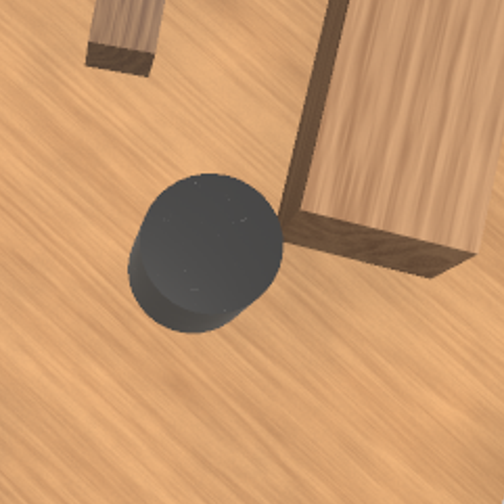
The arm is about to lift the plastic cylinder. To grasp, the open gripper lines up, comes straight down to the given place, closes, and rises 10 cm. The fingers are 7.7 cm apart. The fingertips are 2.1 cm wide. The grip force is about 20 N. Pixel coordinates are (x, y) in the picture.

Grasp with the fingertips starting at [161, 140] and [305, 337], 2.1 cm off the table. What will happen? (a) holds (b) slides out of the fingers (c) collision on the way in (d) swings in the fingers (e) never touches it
a
